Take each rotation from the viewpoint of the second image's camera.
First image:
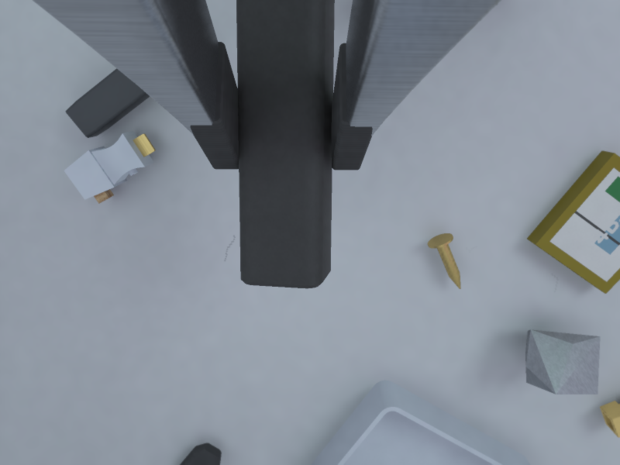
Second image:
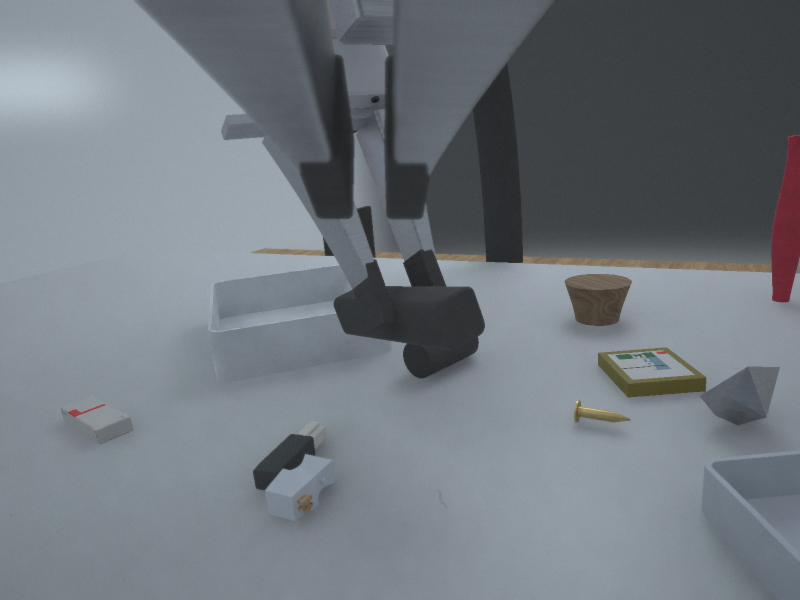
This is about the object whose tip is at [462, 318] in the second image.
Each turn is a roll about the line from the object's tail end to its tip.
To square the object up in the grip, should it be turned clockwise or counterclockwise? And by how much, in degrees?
12° clockwise
